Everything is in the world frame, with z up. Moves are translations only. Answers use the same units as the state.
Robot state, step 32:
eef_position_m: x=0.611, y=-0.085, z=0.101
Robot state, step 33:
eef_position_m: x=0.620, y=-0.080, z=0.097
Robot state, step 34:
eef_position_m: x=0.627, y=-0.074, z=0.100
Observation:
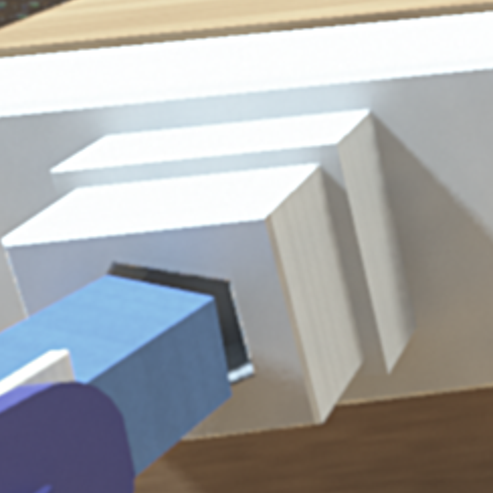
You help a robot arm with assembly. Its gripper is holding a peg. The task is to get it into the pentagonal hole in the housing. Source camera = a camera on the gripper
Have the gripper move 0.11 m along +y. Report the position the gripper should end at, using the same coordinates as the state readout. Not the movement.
x=0.627, y=0.036, z=0.100
